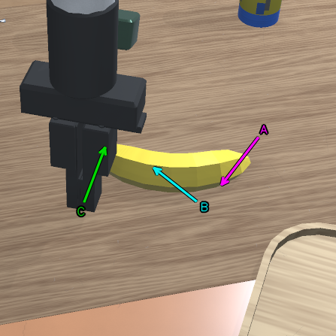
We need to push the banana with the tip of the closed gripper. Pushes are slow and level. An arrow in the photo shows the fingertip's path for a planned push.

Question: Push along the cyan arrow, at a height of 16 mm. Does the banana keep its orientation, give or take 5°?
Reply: No.
